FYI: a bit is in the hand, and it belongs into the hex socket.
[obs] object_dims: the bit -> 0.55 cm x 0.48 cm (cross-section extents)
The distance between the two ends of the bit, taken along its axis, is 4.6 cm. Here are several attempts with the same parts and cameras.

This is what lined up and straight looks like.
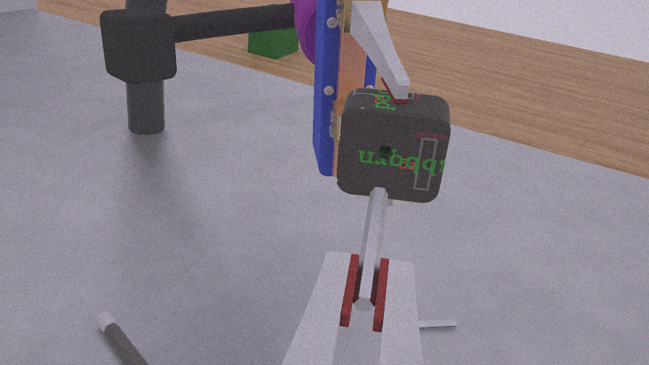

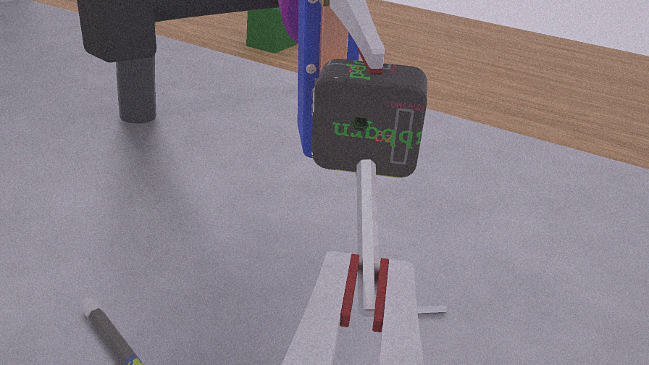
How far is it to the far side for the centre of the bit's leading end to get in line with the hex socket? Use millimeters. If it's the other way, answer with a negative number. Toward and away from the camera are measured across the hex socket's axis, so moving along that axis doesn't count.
1.9

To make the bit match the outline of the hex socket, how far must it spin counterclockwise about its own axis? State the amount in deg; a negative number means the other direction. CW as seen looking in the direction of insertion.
-5

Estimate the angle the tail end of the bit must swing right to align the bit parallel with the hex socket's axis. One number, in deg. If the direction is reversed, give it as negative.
-10

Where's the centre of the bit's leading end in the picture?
[366, 163]

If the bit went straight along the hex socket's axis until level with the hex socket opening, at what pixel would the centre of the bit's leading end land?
[373, 122]

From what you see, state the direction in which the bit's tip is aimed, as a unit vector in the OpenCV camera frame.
[0.03, -0.82, 0.57]

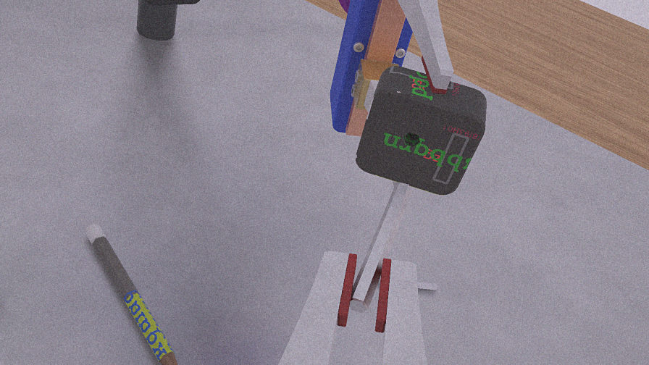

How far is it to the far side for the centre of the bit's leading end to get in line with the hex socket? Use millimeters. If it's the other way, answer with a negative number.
-1.9

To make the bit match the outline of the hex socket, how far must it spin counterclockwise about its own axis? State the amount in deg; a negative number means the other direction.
-10

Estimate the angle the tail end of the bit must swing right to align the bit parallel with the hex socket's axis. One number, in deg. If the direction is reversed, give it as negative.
6

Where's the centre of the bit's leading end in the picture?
[403, 188]

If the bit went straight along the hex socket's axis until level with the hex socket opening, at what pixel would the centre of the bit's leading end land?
[413, 145]

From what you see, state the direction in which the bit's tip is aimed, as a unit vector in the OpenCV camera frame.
[0.35, -0.61, 0.71]

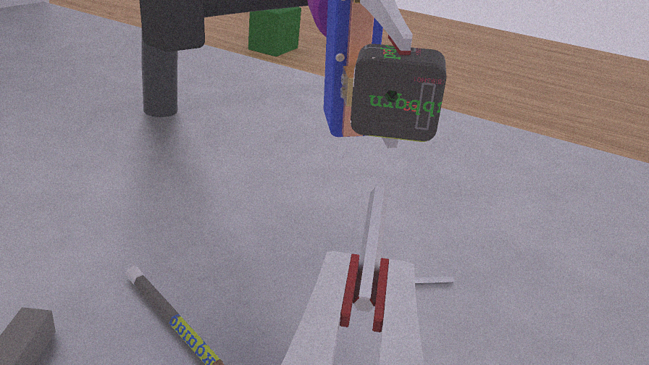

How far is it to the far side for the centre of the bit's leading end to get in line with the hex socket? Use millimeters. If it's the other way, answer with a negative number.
0.1

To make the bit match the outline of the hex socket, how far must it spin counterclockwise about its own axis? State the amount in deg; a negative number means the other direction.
0

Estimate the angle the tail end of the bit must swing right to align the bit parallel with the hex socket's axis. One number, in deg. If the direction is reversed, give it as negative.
0

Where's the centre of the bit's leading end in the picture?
[379, 193]

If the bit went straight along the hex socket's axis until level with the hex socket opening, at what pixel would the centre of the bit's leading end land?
[392, 96]

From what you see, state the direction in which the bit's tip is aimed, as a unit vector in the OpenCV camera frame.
[0.16, -0.57, 0.81]

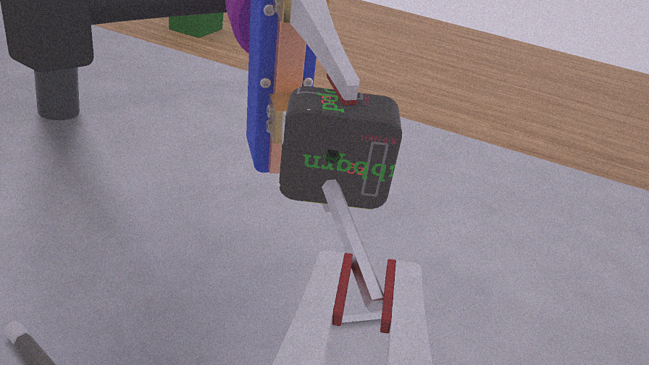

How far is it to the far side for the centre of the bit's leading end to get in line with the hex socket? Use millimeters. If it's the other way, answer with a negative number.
-2.1

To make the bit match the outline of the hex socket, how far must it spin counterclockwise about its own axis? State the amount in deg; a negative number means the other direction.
-5

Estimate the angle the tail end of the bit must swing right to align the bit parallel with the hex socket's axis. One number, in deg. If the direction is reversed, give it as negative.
-16

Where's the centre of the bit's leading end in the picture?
[330, 185]

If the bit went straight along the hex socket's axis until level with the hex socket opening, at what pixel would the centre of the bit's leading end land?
[331, 162]

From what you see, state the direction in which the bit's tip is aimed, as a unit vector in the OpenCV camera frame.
[-0.24, -0.63, 0.74]

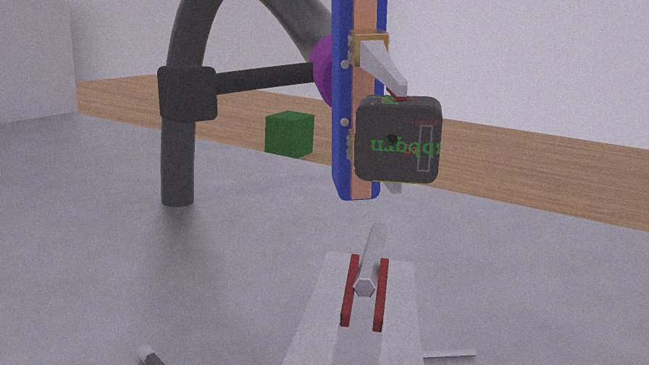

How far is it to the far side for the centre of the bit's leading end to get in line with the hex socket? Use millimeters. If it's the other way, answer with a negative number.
-5.3

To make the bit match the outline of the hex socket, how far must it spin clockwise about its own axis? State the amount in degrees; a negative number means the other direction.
2

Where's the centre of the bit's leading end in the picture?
[379, 230]

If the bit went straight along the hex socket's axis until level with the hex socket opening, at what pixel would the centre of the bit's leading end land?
[391, 152]

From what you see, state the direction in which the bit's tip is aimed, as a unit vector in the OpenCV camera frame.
[0.17, -0.21, 0.96]

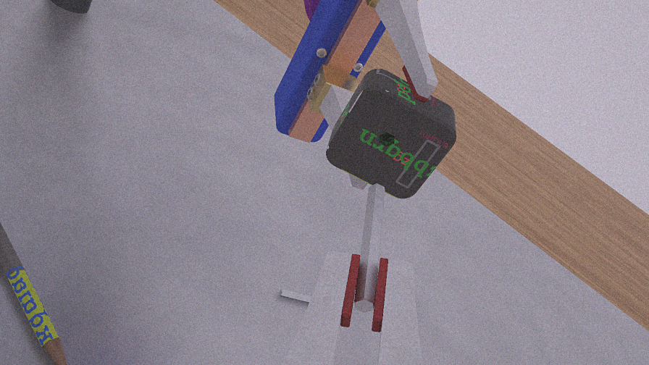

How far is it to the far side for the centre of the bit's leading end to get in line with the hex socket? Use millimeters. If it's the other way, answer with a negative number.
-1.7

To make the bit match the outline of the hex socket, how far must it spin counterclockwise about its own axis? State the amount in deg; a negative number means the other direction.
-1

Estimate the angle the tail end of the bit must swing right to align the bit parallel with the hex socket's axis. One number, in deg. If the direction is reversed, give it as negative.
-1

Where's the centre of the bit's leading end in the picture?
[377, 189]

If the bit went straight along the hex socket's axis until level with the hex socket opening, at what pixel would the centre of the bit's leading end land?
[383, 143]

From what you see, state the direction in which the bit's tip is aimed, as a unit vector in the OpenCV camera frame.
[0.14, -0.60, 0.79]

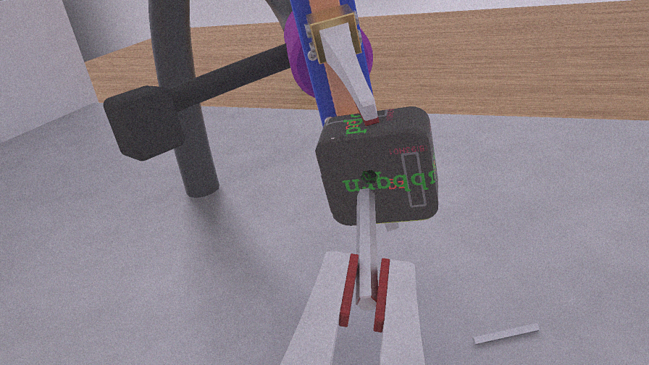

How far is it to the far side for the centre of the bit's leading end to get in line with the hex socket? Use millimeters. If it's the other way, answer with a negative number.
1.3

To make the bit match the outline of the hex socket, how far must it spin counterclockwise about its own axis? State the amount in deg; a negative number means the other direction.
0

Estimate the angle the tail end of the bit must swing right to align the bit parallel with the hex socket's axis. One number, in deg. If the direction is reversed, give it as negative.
-6

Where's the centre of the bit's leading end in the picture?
[365, 194]

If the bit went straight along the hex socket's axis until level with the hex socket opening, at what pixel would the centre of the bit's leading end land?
[369, 173]

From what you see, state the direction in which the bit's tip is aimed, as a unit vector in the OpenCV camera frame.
[0.06, -0.55, 0.83]
